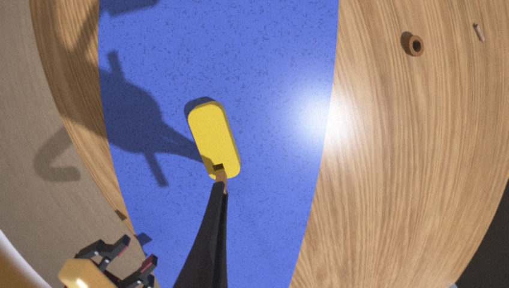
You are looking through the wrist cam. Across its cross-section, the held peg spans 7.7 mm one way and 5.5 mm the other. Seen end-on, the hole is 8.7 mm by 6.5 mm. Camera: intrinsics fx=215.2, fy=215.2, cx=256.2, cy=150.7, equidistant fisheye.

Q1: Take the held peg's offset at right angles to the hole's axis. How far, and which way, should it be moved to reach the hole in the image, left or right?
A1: 4 mm left
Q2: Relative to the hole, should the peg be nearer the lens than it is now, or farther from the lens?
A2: Nearer
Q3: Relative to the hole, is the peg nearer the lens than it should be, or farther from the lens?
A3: Farther
